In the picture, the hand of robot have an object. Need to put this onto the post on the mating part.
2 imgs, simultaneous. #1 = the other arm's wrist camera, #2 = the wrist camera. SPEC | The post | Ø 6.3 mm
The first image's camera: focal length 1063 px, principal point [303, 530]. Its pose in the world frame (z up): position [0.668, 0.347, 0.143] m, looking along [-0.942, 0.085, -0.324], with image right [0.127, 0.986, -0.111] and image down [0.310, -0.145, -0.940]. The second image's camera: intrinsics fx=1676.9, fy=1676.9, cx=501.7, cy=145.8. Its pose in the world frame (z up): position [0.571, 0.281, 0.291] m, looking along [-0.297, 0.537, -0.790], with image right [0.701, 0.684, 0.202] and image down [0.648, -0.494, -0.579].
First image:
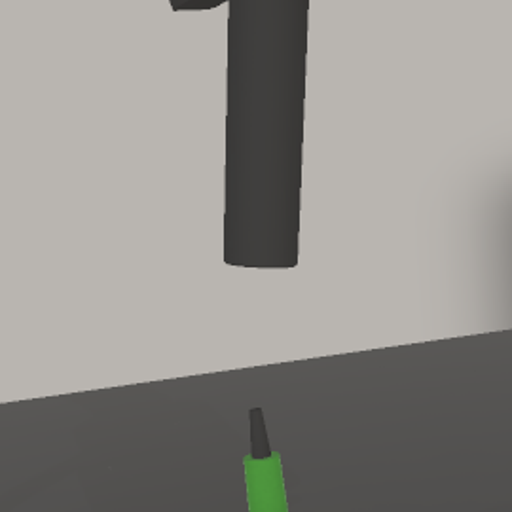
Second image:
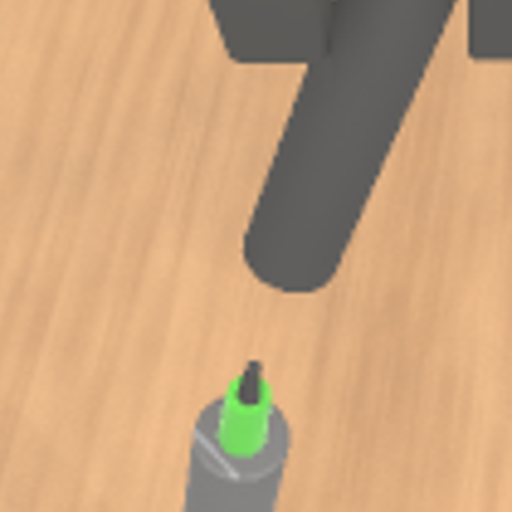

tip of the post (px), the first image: [255, 409]
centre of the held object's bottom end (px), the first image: [260, 264]
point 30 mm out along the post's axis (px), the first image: [229, 207]
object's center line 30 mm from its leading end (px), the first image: [267, 43]
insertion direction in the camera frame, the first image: [0.11, 0.94, 0.32]
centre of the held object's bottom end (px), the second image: [290, 254]
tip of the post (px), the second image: [254, 366]
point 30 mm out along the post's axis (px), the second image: [277, 234]
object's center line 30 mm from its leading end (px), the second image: [360, 81]
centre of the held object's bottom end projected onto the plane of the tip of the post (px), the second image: [272, 346]
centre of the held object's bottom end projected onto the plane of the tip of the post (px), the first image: [277, 405]
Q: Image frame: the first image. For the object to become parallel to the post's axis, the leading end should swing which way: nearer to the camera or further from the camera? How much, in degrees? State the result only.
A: nearer, 1 degree
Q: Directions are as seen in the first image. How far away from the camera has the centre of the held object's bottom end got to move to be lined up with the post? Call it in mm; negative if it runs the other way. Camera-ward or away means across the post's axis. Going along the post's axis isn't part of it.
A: -1
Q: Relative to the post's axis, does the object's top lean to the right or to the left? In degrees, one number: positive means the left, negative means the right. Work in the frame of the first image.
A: -9
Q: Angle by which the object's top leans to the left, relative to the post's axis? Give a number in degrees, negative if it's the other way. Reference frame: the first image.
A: -9
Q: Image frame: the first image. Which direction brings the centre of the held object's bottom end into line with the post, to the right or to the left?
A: left
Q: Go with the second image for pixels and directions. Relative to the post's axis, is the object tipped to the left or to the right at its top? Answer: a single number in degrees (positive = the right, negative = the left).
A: 7
